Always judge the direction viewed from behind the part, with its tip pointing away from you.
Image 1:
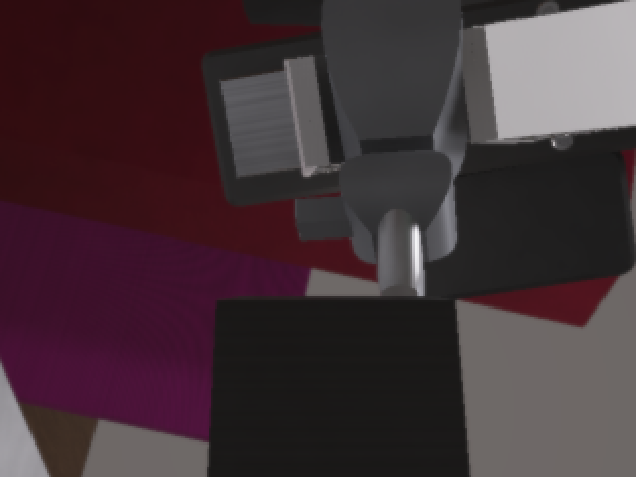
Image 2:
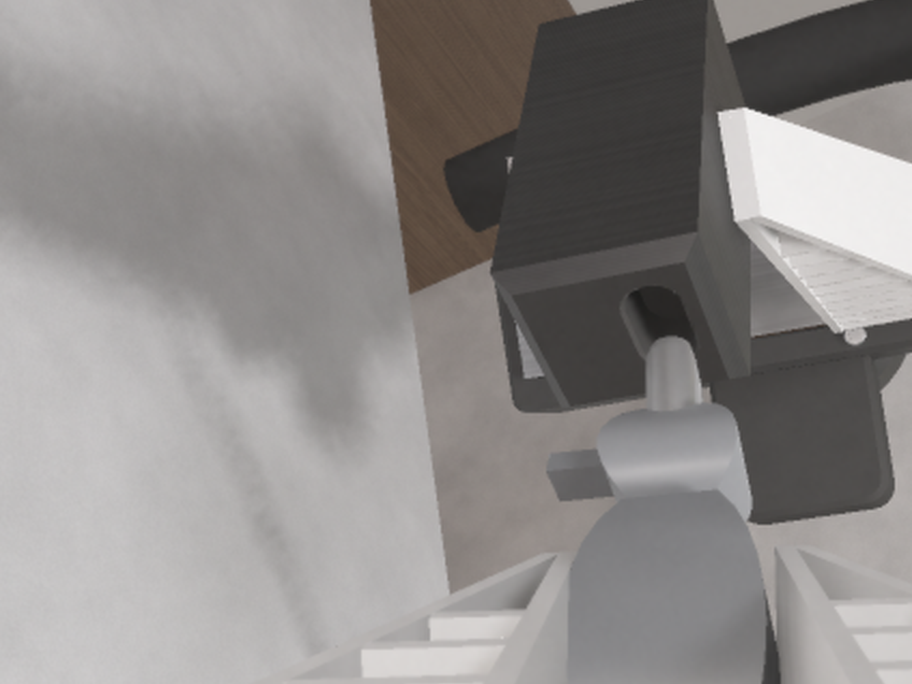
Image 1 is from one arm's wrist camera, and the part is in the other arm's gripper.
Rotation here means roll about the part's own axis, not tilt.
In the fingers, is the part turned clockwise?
No

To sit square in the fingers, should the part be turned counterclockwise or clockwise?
Clockwise
